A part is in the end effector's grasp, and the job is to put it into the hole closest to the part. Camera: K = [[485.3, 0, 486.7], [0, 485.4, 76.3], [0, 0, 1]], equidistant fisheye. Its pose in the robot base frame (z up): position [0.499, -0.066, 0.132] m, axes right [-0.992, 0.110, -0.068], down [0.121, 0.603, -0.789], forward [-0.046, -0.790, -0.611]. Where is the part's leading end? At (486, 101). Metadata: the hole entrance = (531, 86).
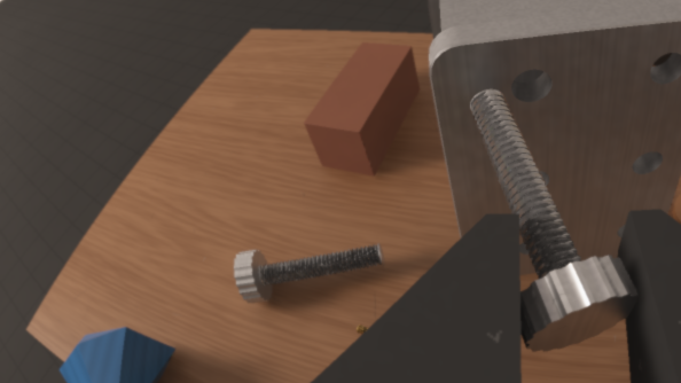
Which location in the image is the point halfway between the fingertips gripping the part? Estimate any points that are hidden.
(571, 233)
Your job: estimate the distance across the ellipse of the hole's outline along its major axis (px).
41
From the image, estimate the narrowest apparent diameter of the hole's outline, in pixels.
31
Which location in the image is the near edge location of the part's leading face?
(483, 89)
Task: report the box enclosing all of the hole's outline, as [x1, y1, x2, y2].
[511, 69, 551, 102]
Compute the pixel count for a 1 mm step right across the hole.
4.5
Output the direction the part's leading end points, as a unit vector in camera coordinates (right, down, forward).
[-0.29, -0.62, 0.73]
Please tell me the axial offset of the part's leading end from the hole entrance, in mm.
3
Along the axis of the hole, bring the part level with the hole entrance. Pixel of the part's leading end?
(485, 94)
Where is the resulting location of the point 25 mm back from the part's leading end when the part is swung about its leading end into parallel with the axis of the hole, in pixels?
(502, 191)
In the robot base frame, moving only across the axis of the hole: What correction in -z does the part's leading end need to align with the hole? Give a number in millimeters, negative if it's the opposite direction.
-1
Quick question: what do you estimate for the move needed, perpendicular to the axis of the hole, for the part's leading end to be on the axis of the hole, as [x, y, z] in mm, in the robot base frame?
[-10.4, 0.0, 0.7]
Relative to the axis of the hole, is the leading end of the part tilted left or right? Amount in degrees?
9° left
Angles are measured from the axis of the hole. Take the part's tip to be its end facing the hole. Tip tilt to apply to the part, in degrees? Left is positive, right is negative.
-9°
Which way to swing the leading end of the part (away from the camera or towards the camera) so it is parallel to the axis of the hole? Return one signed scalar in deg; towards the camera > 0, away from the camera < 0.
-5
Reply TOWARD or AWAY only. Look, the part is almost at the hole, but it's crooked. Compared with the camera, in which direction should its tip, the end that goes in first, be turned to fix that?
AWAY
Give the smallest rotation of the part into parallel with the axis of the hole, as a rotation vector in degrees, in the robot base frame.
[4, 0, -10]
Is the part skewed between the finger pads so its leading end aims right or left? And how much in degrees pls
18° left
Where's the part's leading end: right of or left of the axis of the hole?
Left
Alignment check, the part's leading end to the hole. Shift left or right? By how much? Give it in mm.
10 mm right
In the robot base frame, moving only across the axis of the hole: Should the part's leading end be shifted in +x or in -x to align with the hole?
-x
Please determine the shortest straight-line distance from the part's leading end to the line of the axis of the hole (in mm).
10
